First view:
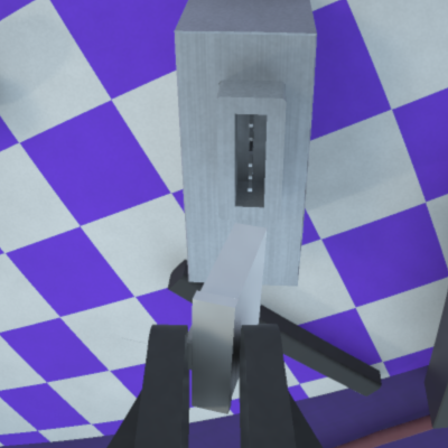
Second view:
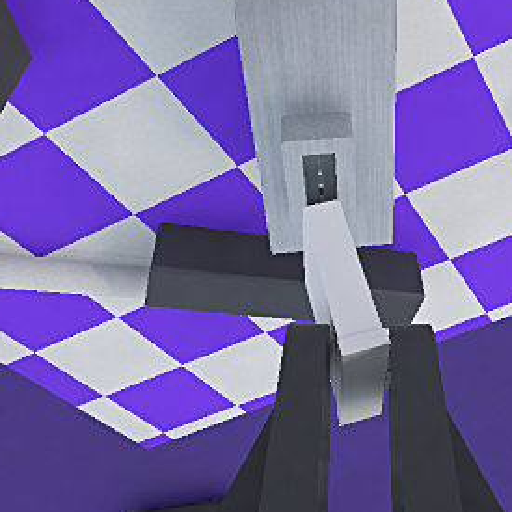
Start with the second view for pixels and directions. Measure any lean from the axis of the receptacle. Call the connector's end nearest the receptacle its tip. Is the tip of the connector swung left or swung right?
It's swung left.

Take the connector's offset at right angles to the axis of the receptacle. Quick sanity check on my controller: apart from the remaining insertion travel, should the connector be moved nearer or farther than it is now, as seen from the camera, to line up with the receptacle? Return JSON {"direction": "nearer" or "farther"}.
{"direction": "farther"}

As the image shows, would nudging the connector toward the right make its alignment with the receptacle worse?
No

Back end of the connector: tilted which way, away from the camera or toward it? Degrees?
Away from the camera, 7.7°

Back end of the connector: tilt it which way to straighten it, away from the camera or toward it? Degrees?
Toward the camera, 7.7°

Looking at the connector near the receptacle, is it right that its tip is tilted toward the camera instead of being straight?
Yes

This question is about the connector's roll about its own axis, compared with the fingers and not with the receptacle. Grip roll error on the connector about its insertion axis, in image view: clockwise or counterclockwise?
clockwise
